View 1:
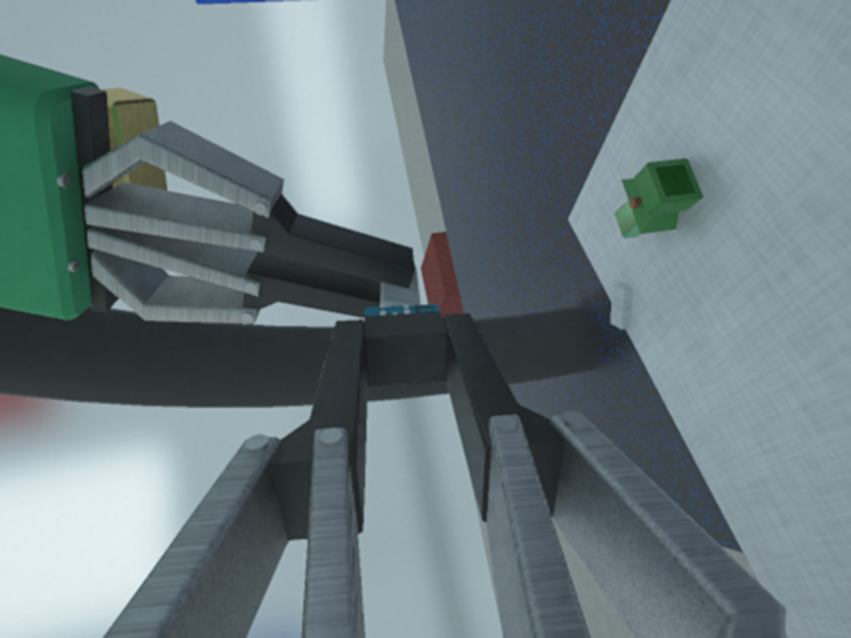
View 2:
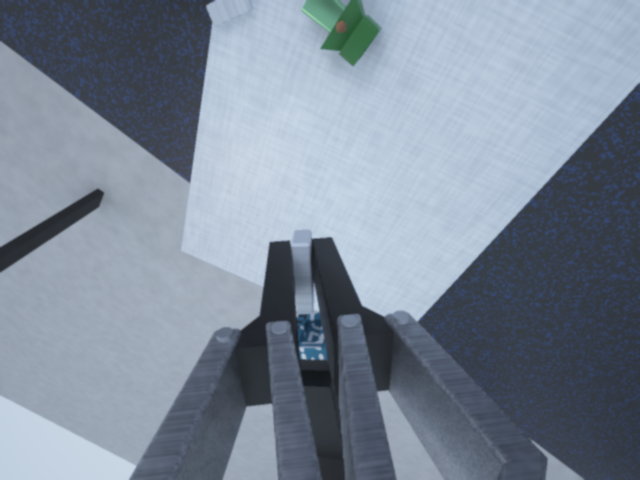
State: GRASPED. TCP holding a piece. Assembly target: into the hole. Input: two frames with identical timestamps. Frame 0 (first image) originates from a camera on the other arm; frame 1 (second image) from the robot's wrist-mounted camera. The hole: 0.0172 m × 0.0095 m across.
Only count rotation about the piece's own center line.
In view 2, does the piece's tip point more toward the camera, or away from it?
Away

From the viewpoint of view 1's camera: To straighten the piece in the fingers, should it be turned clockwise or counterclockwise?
Clockwise
